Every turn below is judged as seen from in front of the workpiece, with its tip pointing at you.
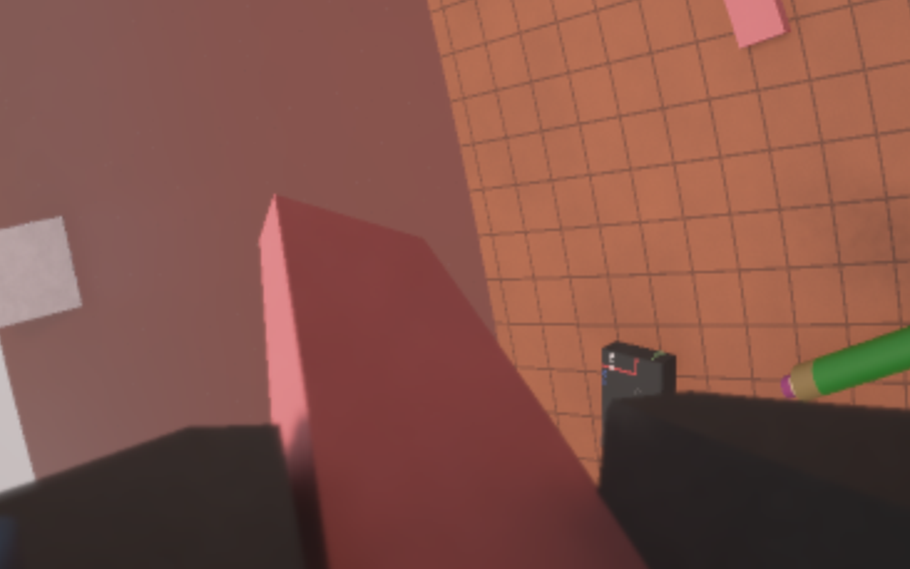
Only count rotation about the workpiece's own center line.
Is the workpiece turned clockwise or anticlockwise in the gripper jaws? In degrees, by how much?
19° anticlockwise

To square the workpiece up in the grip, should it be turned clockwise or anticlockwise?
clockwise
